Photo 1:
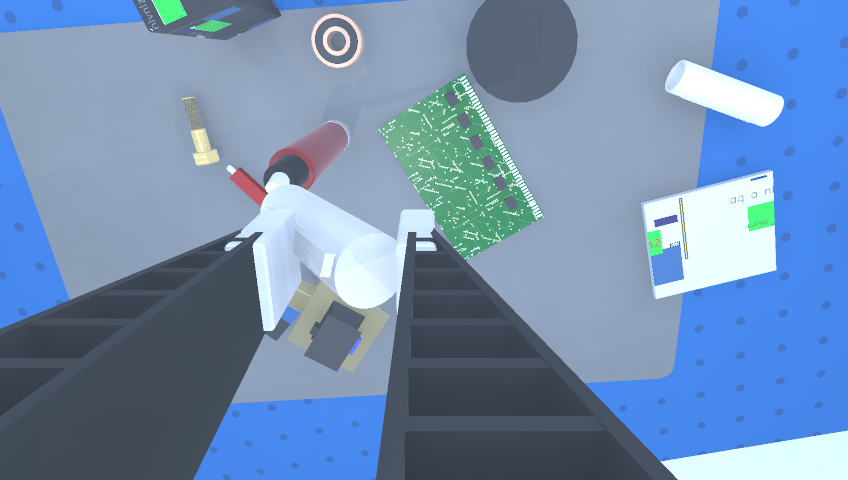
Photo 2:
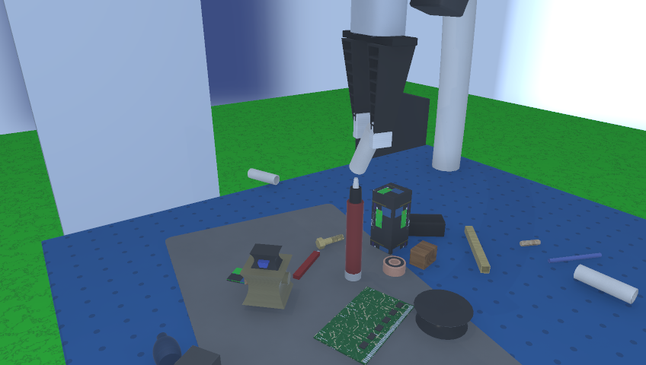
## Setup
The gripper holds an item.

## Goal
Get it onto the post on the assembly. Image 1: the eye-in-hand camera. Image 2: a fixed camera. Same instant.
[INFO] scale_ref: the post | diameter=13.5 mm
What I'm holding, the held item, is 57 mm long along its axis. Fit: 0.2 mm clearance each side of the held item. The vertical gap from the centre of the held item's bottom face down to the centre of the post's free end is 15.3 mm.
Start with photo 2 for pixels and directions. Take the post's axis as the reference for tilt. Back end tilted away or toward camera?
toward
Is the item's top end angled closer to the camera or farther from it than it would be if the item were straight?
It's angled closer to the camera.
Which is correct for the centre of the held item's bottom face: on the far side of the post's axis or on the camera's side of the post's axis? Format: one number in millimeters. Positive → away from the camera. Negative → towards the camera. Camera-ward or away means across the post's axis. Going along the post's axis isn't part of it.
-10.0
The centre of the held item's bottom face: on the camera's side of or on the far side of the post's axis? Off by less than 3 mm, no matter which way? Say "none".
Camera's side
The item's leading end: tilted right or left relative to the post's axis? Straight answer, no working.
Left
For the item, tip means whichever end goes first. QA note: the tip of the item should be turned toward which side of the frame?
Right
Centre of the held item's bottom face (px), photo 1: (288, 211)
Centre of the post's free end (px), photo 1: (271, 188)
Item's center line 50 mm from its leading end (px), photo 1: (357, 261)
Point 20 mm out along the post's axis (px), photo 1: (251, 204)
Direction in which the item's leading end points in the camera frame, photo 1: [-0.54, -0.27, 0.80]
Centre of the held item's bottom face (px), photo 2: (357, 167)
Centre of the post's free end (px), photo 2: (356, 178)
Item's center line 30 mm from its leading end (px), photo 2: (366, 148)
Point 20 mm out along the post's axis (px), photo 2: (356, 159)
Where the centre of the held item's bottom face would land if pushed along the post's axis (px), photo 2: (357, 181)
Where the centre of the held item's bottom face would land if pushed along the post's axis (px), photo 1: (300, 198)
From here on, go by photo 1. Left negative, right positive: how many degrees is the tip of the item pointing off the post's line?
-33°
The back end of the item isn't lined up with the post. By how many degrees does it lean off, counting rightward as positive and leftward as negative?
+33°
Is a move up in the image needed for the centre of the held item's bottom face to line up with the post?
Yes
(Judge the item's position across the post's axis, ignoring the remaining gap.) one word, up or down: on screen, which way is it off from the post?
down
